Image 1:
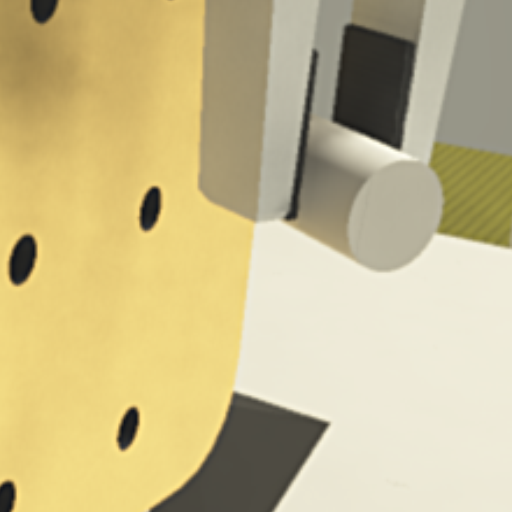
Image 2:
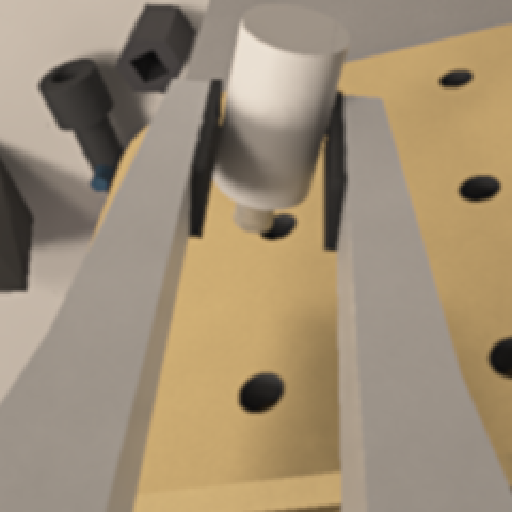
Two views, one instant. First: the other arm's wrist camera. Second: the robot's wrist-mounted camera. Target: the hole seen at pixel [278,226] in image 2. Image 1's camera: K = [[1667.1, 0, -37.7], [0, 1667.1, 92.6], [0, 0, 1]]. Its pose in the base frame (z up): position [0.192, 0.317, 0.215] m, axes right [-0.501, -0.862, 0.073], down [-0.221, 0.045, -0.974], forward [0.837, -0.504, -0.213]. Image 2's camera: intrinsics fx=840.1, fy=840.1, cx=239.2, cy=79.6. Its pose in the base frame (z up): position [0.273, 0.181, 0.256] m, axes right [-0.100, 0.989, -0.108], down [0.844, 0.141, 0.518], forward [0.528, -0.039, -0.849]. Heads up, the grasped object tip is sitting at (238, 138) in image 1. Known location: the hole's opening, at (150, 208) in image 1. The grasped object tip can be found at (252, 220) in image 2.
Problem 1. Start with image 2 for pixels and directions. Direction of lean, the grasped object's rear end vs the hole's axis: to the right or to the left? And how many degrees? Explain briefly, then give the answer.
Leading end at (252, 220)
30 mm back along its center line: (295, 29)
If it were straight, that would be at (173, 37)
The difference has a component of 114.8 px to the right
At about 8.21 px/mm, that's 114.8 / 8.21 = 14.0 mm
Its rear end leans asin(14.0 / 30) = 28° that way, so its leading end points to the left
So: right, 28°
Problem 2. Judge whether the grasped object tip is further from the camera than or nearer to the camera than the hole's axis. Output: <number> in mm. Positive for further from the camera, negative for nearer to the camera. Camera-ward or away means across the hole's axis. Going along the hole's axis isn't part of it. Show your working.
Image 2: leading end at (252, 220), hole at (278, 226)
Image 1: leading end at (238, 138), hole at (150, 208)
Let g be the gap along the axis, d the offset away from image 2's camera, and s the offset to the right in image 2
s ≈ -3.2 mm
In image 2 it looks 2.2 mm out along the axis: 0.79 g + 0.61 d + 0.01 s = 2.2
In image 1 it looks -11.4 mm across the axis (down is positive): 0.8 d + 0.6 s = -11.4
Solving: g = 12.0 mm, d = -11.8 mm
So: -11.8
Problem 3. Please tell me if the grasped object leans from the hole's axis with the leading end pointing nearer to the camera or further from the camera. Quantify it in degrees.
further, 8°
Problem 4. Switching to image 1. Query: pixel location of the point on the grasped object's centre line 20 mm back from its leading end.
(338, 187)
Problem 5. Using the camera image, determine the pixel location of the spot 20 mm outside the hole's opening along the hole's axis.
(289, 243)
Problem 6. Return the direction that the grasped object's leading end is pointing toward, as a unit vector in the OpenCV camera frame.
[-0.44, -0.26, 0.86]
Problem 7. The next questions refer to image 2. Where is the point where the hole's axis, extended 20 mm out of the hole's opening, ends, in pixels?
(236, 125)
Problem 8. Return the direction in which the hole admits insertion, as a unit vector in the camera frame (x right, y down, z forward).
[0.33, 0.82, 0.46]
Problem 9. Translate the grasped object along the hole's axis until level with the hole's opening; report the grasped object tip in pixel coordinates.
(278, 281)
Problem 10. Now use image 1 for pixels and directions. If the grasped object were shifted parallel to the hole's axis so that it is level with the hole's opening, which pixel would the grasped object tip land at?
(156, 120)
